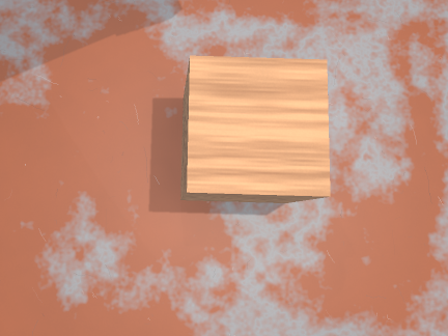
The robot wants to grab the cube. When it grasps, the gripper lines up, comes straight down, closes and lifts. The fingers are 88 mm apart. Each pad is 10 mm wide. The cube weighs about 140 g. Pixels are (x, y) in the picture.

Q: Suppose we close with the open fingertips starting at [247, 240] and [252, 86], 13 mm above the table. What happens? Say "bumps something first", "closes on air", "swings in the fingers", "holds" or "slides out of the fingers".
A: holds
